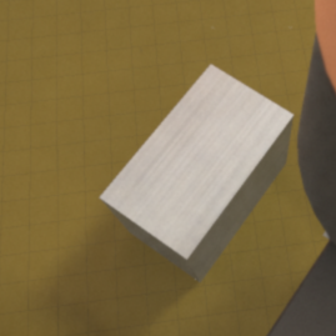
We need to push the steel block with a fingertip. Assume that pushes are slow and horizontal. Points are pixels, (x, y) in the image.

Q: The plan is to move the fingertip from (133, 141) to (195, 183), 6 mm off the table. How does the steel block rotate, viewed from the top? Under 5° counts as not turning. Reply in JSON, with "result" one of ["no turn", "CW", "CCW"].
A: {"result": "no turn"}

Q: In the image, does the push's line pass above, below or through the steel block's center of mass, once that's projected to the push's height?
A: Through it

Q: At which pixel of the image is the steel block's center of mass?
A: (205, 178)

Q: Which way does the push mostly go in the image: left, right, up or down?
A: right
